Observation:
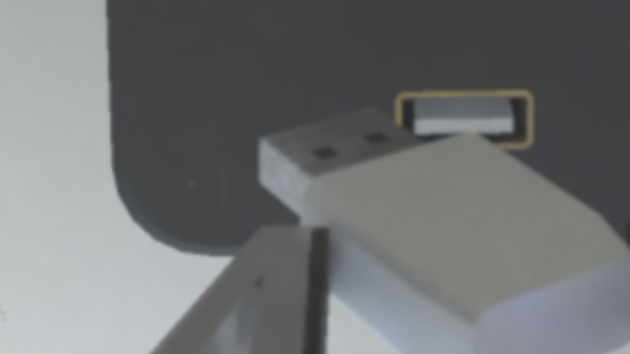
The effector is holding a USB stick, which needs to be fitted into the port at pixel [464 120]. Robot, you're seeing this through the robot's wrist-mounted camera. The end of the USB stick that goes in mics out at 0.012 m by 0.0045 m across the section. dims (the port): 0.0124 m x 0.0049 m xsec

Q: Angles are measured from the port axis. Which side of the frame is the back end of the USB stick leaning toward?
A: Right
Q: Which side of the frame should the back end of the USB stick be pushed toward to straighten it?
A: Left
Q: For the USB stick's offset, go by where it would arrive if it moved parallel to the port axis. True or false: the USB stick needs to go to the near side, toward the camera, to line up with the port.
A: False
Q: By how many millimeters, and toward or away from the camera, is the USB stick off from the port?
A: 3.6 mm toward the camera.
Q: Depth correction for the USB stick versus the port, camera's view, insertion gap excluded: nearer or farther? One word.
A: farther
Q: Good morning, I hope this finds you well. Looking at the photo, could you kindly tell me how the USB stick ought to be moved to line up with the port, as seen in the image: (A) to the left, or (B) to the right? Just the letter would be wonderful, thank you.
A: B
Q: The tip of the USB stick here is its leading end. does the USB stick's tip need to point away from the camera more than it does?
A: yes
